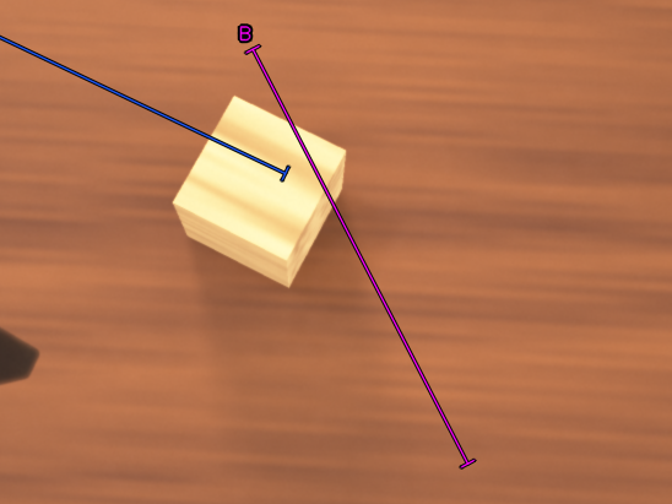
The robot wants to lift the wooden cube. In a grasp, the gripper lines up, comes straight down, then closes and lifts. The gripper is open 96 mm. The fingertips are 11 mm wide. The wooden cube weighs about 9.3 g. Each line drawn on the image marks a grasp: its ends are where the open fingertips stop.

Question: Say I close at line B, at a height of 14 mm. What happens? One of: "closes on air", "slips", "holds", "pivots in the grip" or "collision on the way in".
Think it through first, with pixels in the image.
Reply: Open fingertips: (252, 49) and (467, 463)
Way in: clear.
The fingers overlap it by 11 mm from their tips.
They meet a corner or a slope.
That's too steep for friction to hold.
Answer: slips
